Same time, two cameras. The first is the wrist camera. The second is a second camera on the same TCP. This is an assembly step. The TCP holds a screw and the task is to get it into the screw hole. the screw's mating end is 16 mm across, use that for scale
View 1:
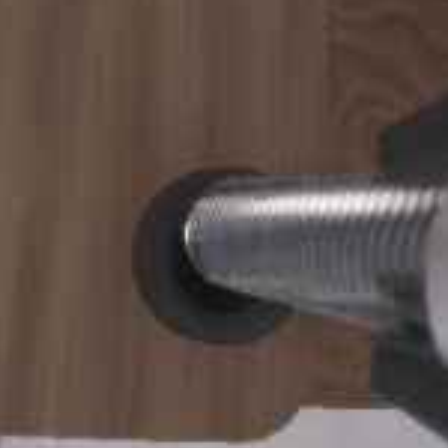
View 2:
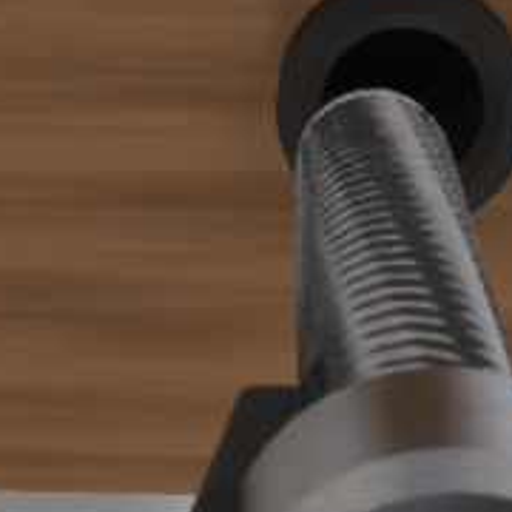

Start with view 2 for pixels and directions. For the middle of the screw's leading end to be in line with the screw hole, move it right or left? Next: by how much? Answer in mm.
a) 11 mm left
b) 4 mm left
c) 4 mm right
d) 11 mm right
c
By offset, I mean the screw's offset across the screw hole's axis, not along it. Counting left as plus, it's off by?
4 mm
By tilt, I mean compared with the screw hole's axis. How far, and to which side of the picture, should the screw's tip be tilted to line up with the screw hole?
2° to the right
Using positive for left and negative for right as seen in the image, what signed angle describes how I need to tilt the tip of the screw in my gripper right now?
-2°
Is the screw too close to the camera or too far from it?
Too far
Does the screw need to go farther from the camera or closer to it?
Closer to the camera, by 3 mm.
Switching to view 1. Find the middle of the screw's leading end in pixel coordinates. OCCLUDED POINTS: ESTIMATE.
(234, 233)
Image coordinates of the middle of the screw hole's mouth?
(232, 256)
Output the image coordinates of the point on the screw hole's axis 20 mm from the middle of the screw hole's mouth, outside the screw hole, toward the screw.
(286, 260)
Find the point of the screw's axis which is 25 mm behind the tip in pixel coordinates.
(308, 242)
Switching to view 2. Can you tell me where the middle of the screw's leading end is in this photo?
(372, 160)
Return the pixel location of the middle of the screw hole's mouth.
(403, 112)
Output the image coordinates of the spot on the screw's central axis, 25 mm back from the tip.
(386, 253)
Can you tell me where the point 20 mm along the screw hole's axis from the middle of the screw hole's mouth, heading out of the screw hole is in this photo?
(410, 174)
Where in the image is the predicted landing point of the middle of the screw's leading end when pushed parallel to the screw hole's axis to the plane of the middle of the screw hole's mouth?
(371, 137)
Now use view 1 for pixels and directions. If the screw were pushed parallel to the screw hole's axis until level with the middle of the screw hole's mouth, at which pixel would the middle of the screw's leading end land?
(216, 233)
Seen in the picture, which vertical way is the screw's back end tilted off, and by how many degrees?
Down, 2°
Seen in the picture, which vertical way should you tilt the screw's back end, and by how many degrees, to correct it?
Up, 2°
